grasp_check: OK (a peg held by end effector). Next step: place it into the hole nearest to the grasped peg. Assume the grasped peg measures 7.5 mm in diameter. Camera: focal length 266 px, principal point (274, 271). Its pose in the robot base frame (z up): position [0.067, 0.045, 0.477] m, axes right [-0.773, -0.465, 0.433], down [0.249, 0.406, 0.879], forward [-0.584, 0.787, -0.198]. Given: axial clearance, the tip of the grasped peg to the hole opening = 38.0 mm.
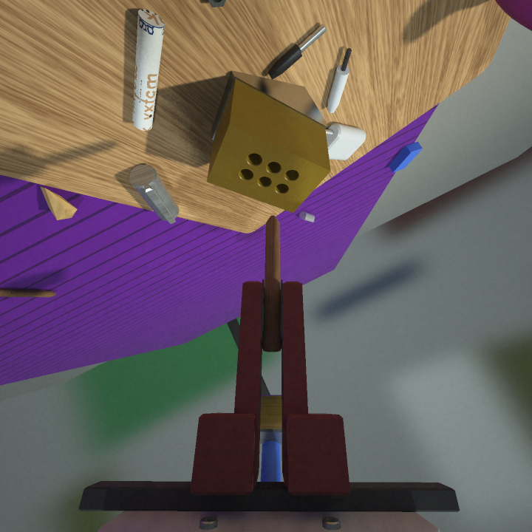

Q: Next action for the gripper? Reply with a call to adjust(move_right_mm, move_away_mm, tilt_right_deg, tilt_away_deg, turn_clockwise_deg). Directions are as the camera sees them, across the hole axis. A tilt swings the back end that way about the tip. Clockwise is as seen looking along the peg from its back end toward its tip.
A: adjust(0.2, -0.1, 0, 0, 0)
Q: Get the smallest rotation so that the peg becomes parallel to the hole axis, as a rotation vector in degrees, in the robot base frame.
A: [0, 0, 0]
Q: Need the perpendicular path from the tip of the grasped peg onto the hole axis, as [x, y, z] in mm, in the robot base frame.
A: [-0.1, -0.2, 0.1]
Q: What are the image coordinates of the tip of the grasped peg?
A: (272, 217)
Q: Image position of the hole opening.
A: (273, 168)
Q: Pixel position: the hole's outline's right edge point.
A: (280, 168)
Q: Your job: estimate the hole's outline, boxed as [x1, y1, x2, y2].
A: [266, 162, 280, 173]
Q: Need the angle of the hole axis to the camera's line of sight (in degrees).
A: 41°
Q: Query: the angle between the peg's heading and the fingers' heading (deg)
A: 0°
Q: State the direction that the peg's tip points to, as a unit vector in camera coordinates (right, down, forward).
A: [0.00, -0.89, 0.46]
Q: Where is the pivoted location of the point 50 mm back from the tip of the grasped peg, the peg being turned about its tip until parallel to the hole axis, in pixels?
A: (272, 302)
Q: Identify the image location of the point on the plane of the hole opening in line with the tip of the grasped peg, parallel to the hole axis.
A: (273, 168)
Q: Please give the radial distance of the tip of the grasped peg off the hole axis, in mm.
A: 0.3 mm
